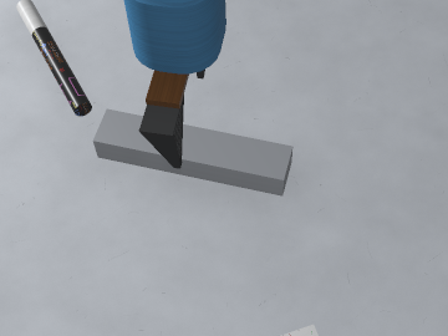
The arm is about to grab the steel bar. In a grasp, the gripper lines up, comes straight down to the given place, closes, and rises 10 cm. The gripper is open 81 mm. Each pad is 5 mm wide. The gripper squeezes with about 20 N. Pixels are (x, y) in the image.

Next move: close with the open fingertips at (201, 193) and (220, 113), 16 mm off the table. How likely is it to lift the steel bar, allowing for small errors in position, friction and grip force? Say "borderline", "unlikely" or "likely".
borderline
